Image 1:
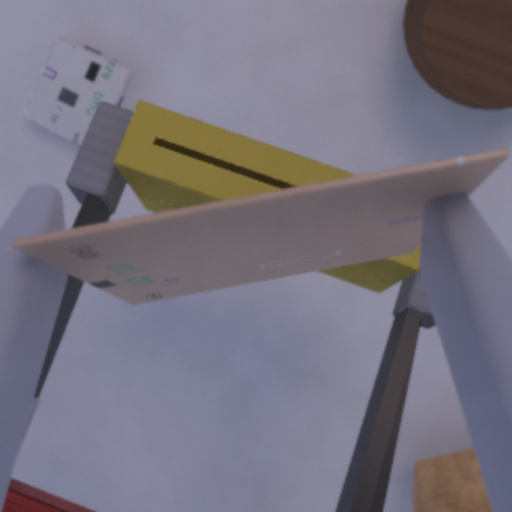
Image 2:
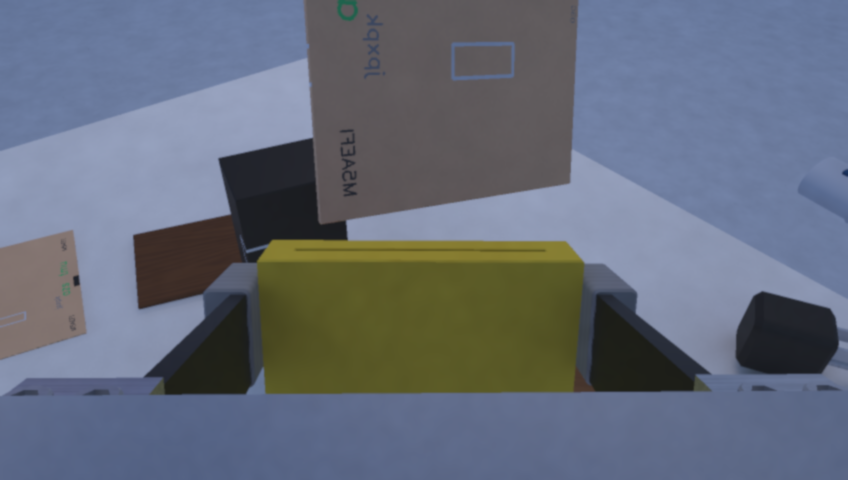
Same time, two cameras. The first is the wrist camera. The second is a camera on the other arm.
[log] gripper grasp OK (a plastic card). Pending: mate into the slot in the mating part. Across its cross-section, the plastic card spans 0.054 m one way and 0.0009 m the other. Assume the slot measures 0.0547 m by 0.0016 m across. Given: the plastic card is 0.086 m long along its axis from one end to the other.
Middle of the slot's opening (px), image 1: (274, 182)
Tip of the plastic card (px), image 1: (271, 276)
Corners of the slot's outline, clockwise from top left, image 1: (159, 138), (396, 220), (394, 227), (156, 144)
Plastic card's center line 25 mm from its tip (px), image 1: (269, 262)
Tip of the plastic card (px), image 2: (459, 201)
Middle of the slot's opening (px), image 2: (421, 249)
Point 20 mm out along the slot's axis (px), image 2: (422, 158)
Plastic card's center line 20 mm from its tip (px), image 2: (458, 88)
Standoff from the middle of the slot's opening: 15 mm
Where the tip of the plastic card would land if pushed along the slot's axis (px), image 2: (456, 281)
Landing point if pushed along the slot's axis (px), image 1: (270, 283)

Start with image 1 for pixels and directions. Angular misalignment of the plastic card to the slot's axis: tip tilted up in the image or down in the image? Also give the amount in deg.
1 degree down

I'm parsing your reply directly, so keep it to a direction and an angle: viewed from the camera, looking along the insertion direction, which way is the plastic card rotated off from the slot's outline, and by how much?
counterclockwise 30°

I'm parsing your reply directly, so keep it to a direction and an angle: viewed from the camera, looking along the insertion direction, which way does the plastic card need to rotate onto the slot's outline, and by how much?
clockwise 30°

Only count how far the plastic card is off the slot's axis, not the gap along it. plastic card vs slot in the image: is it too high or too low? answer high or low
low

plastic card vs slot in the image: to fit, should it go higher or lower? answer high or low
high

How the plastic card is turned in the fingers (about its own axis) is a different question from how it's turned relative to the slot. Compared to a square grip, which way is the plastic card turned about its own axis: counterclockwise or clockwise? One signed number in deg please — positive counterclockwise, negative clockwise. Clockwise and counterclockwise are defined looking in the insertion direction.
+10

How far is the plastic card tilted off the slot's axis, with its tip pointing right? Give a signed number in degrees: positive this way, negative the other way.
+2

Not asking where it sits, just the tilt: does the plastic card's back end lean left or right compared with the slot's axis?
Left

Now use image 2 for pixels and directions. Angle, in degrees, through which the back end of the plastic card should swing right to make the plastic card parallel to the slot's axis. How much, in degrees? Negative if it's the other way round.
+2

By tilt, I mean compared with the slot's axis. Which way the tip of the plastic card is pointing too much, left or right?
It points too much to the right.

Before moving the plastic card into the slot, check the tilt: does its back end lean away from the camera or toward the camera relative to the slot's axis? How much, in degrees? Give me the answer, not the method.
0 degrees

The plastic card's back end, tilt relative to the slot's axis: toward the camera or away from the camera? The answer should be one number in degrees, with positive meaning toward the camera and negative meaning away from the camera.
0
